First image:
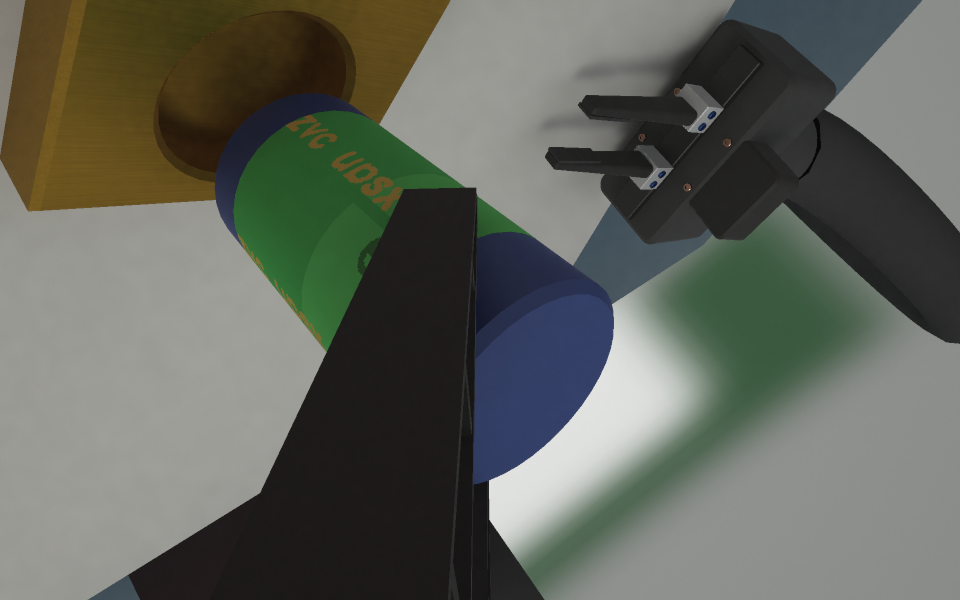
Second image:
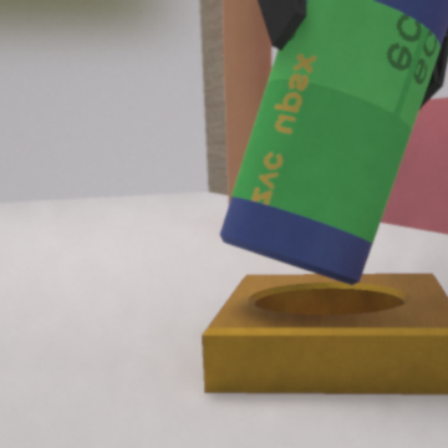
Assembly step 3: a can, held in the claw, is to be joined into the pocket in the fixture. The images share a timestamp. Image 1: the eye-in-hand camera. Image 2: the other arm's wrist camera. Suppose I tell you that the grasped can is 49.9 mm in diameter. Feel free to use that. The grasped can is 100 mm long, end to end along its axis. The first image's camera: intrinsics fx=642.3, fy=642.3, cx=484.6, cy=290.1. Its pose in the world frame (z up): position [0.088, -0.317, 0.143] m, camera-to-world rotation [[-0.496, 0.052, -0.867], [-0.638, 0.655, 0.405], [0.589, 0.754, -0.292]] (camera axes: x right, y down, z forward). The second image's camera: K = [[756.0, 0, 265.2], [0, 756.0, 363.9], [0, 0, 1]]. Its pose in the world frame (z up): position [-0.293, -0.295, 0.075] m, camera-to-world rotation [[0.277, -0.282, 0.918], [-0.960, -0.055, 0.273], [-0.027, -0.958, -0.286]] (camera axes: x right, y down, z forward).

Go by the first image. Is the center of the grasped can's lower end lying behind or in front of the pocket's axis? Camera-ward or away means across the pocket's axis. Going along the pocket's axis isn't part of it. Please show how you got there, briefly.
The first image: leading end at x=301, y=176, pocket at x=263, y=105
The second image: leading end at x=287, y=264, pocket at x=328, y=297
Let g be the gap along the axis, d the offset away from the first image's camera, and s the offset to the right in the first image
s ≈ -3.1 mm
In the first image it looks 21.1 mm out along the axis: 0.76 g + 0.65 d + 0.01 s = 21.1
In the second image it looks 11.3 mm out along the axis: 0.98 g - 0.15 d - 0.14 s = 11.3
Solving: g = 13.6 mm, d = 16.6 mm
Answer: behind
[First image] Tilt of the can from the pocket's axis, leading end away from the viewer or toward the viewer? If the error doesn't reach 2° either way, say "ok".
away
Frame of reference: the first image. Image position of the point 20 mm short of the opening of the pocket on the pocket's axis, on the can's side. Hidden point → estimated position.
x=301, y=157
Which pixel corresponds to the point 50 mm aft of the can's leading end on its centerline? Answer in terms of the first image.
x=393, y=264
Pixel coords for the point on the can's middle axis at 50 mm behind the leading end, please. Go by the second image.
x=335, y=118
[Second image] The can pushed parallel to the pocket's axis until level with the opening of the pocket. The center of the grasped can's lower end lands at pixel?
x=288, y=303
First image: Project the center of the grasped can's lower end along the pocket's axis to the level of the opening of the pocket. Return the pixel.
x=277, y=144
